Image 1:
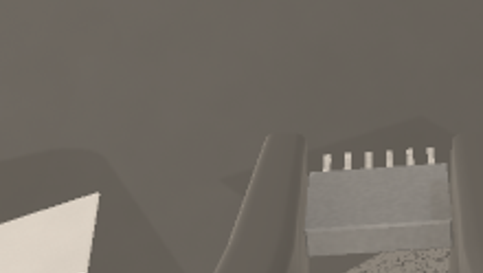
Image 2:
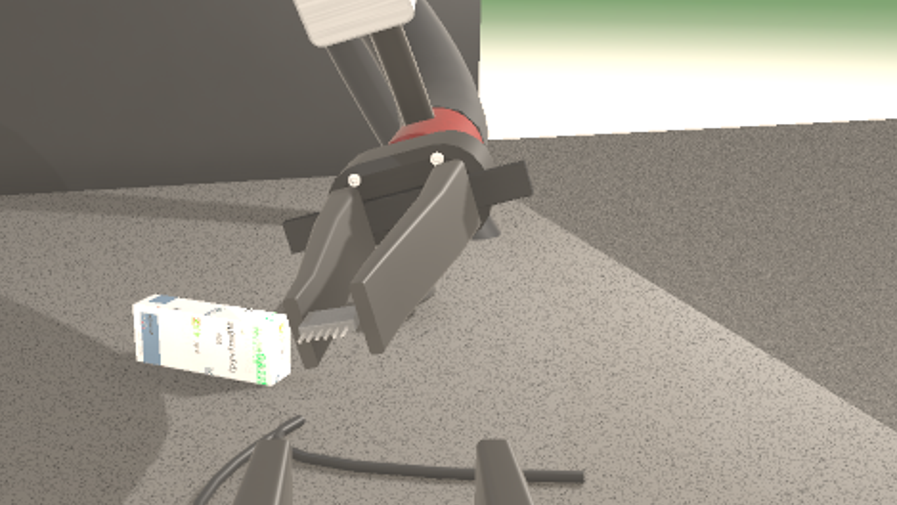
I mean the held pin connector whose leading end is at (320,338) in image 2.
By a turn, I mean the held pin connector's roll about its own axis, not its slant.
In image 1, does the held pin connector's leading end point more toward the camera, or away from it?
Away

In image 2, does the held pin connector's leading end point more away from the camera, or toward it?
Toward

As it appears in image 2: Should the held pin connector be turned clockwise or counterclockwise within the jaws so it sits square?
Counterclockwise

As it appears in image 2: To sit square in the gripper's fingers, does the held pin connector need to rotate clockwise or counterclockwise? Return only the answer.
Counterclockwise
